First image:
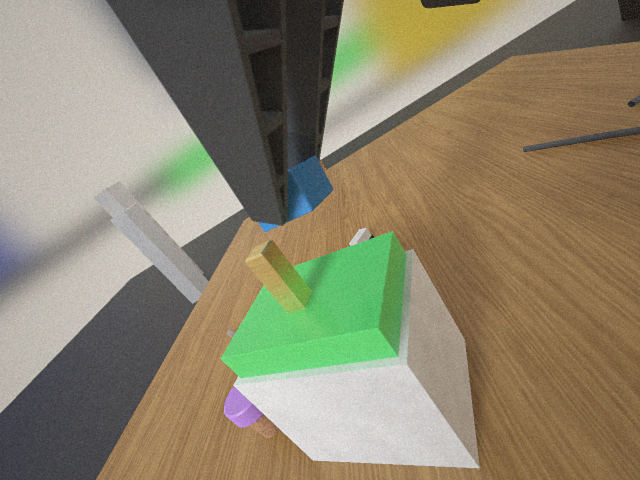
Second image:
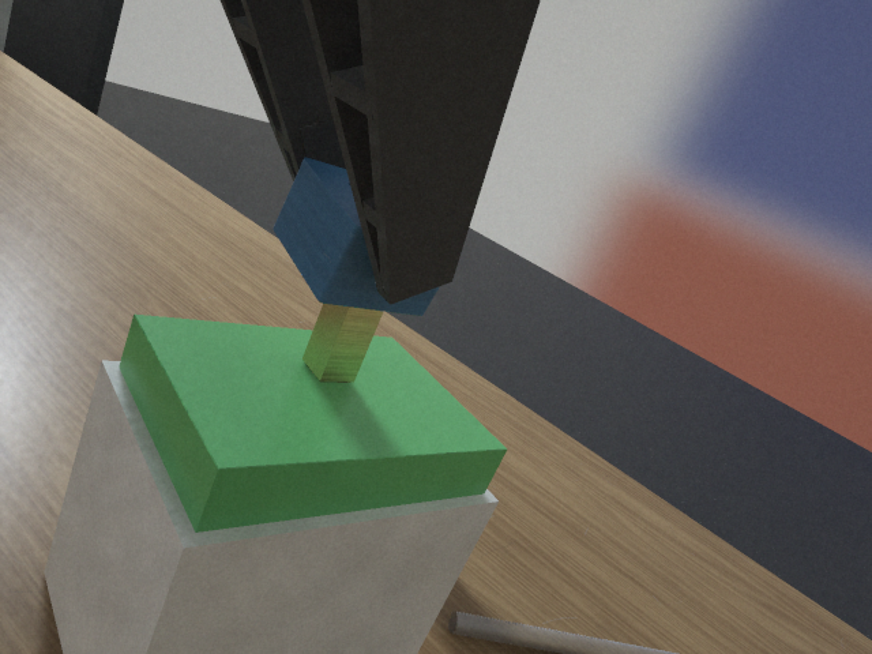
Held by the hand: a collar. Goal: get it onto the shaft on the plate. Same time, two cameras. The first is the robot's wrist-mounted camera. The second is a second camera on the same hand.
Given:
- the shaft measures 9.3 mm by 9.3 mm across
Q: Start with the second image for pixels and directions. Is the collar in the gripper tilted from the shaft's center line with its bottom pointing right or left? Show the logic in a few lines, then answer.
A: Bottom at [348, 273]
10 mm back along its center line: [371, 227]
If it were straight, that would be at [367, 223]
The difference has a component of 5.3 px right
At about 5.62 px/mm, that's 5.3 / 5.62 = 0.9 mm
Its tail end leans asin(0.9 / 10) = 5° that way, so its bottom points left
Answer: Left
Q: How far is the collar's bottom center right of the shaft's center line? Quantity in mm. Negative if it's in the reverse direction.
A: -3.5
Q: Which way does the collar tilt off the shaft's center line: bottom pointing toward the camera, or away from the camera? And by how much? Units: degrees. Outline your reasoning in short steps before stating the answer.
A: Bottom at [348, 273]
10 mm back along its center line: [371, 227]
If it were straight, that would be at [367, 223]
The difference has a component of 1.5 px toward the camera
At about 1.22 px/mm, that's 1.5 / 1.22 = 1.2 mm
Its tail end leans asin(1.2 / 10) = 7° that way, so its bottom points away from the camera
Answer: Away, 7°
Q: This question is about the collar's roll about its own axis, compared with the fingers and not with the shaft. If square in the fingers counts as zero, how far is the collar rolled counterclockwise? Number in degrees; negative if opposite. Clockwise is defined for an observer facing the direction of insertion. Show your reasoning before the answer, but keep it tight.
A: Across its bottom, its midline runs from [292, 263] to [396, 281]
Square in the fingers, that would run from [291, 261] to [398, 283]
So it's rolled about 3° counterclockwise
Answer: 3
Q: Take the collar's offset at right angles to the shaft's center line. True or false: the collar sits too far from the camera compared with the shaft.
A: False
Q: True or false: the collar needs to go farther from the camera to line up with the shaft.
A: True
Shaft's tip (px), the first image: [257, 249]
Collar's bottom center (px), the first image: [300, 210]
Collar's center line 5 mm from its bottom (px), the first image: [293, 199]
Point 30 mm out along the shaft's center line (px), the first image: [204, 183]
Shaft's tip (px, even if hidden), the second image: [372, 260]
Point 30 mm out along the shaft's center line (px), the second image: [425, 128]
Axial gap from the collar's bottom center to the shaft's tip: 1.9 mm
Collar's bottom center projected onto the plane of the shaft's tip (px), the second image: [344, 282]
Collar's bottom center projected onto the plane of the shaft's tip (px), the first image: [302, 214]
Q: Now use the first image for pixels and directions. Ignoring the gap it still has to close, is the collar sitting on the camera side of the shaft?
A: No
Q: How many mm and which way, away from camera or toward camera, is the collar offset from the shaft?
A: 1.9 mm away from the camera.
